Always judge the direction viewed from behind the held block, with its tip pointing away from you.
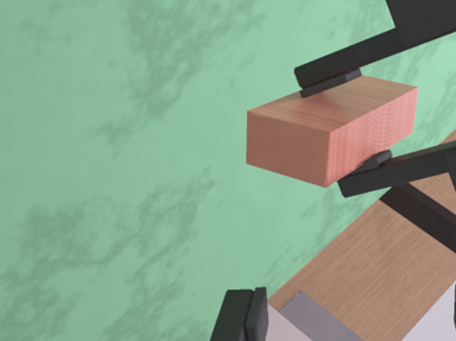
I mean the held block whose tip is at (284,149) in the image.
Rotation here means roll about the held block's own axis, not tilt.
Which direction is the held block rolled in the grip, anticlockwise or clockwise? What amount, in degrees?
anticlockwise, 29 degrees
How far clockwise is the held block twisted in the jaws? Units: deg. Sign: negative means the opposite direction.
-29
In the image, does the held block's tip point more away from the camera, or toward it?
toward
